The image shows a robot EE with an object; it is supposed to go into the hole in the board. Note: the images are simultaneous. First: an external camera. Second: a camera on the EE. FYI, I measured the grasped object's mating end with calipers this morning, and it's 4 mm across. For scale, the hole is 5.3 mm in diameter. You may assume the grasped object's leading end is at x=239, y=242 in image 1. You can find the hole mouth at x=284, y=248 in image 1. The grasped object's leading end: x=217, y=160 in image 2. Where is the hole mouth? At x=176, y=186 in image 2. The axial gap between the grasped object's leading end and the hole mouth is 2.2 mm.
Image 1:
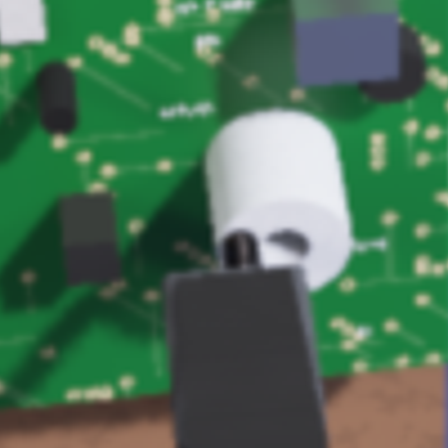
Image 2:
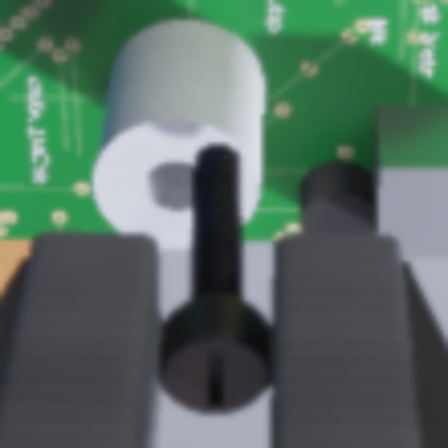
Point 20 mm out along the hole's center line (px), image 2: x=156, y=386
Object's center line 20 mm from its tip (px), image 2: x=215, y=362
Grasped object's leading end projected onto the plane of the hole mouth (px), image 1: x=237, y=227
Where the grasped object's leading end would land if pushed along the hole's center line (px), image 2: x=218, y=141
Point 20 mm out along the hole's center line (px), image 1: x=306, y=390
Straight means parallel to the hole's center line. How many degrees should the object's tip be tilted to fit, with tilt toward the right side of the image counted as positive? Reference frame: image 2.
2°
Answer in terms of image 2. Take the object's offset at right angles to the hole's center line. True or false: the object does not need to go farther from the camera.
False
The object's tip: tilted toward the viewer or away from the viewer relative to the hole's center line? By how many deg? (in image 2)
0°
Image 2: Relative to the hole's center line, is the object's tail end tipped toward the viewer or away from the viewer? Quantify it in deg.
0°
